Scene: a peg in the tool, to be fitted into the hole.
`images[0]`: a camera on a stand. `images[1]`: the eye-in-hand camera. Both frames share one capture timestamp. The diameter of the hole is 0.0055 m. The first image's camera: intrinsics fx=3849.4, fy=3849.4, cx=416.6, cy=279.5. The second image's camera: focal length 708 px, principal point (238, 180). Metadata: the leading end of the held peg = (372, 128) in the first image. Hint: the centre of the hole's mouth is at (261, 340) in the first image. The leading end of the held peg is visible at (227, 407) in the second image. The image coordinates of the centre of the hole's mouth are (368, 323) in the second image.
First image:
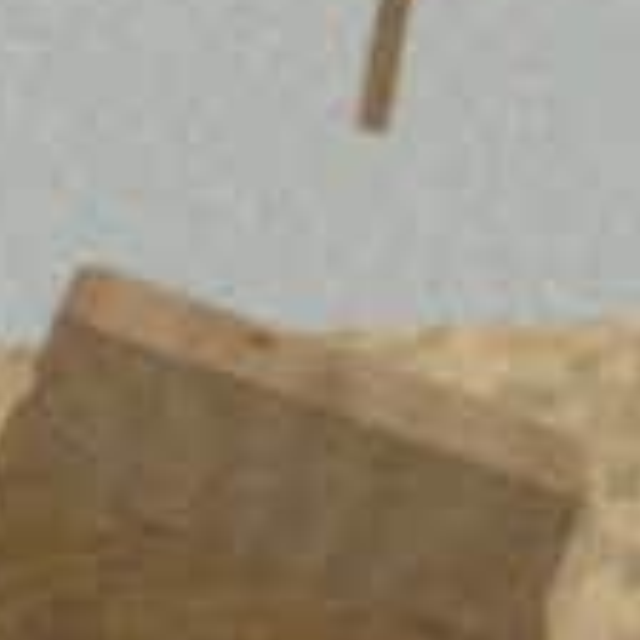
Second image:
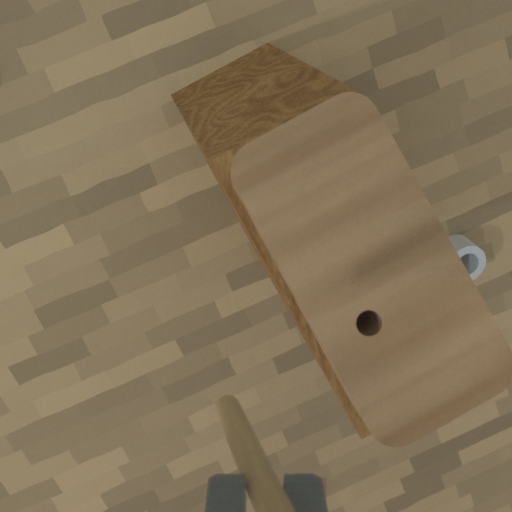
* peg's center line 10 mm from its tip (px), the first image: (384, 59)
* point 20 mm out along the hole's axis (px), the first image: (312, 200)
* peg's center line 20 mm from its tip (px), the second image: (250, 458)
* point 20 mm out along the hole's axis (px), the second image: (390, 340)
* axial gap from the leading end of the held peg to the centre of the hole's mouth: 27 mm
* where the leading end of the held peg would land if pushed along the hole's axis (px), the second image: (227, 373)
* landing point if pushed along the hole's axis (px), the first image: (307, 304)

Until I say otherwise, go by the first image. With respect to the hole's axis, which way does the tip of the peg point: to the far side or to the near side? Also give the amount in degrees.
far side, 6 deg

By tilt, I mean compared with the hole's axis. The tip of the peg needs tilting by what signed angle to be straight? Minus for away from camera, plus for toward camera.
+6°

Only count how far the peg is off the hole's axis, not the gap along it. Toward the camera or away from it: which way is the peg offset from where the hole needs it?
Away

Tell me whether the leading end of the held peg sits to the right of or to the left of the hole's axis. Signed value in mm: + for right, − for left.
4

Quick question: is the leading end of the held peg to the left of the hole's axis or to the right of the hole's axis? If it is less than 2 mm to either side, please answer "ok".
right

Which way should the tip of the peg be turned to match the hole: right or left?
Left

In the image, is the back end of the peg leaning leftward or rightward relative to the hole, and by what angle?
Leftward, 10°

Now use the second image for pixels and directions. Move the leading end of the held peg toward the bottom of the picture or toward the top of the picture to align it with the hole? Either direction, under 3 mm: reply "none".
up

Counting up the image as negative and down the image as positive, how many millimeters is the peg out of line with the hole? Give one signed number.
+10 mm

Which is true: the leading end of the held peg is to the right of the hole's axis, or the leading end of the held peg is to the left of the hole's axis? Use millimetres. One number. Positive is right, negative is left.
-30
